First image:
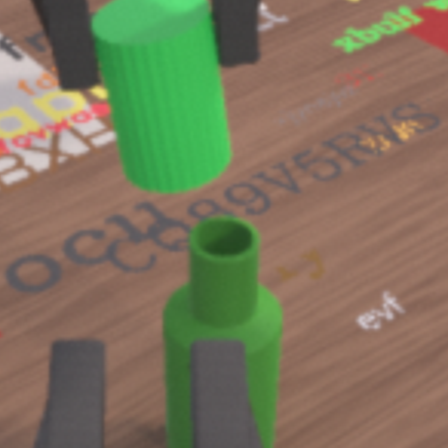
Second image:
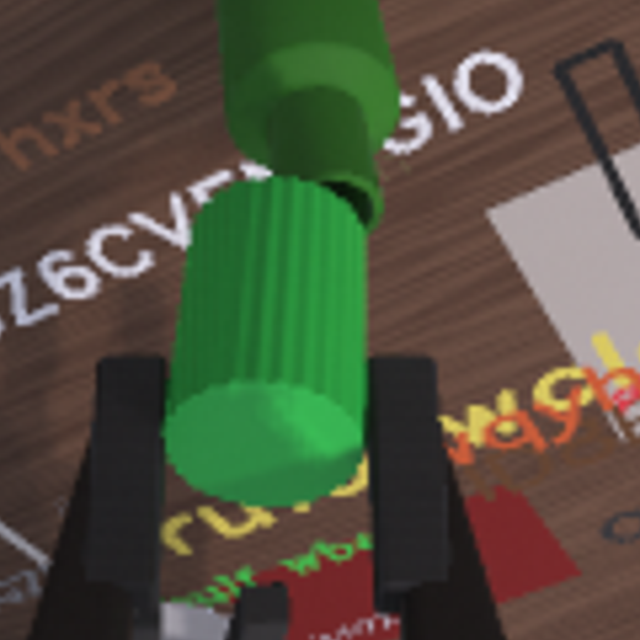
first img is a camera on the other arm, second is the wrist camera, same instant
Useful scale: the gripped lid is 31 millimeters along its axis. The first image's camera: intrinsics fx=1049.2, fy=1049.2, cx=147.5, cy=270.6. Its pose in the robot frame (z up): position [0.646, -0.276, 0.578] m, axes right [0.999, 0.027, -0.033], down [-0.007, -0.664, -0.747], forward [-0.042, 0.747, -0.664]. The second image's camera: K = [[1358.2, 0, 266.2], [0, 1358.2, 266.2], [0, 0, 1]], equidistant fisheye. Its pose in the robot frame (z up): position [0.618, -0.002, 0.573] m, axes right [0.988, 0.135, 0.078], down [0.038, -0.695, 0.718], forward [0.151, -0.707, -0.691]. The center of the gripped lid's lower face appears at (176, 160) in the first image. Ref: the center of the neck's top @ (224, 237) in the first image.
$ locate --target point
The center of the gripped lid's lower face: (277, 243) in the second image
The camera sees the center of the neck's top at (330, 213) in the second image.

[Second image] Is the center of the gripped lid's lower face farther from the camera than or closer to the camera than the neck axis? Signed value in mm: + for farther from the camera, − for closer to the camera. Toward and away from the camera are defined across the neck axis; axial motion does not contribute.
-9.2
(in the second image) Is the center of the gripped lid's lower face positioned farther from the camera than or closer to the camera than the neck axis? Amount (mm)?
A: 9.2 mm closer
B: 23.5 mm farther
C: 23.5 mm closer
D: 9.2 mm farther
A
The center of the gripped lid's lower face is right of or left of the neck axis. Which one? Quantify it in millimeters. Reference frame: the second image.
Left, 6.9 mm
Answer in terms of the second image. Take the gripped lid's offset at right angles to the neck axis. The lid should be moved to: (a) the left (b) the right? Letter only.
b
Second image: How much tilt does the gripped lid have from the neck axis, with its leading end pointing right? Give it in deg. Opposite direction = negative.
7
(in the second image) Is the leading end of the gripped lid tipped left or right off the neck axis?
Right
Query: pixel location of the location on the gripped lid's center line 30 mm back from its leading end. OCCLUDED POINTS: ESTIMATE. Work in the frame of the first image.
(150, 17)
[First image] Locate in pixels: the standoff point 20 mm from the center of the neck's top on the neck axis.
(225, 152)
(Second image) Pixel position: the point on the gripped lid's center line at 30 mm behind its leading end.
(263, 443)
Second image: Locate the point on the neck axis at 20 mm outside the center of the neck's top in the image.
(348, 330)
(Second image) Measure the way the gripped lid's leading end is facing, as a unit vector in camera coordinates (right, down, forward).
[0.05, -0.69, 0.72]
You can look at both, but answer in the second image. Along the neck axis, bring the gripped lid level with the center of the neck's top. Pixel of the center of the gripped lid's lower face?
(269, 168)
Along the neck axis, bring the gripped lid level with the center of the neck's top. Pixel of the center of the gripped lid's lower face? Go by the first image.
(177, 214)
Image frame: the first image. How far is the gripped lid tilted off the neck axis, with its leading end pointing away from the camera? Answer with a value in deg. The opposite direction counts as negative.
-1
